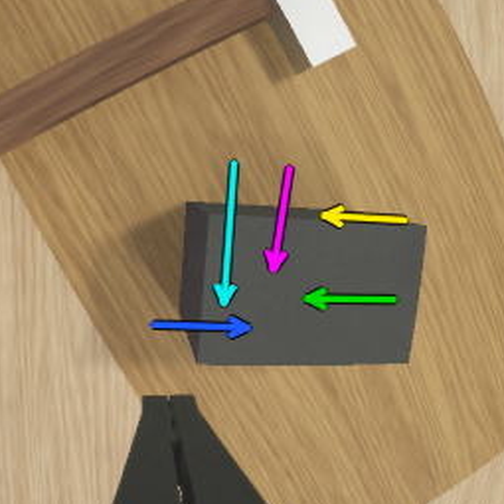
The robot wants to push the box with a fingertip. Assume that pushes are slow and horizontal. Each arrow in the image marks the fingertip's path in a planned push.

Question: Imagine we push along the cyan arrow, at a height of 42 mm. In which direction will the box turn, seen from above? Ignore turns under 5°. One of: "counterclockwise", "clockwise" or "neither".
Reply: counterclockwise
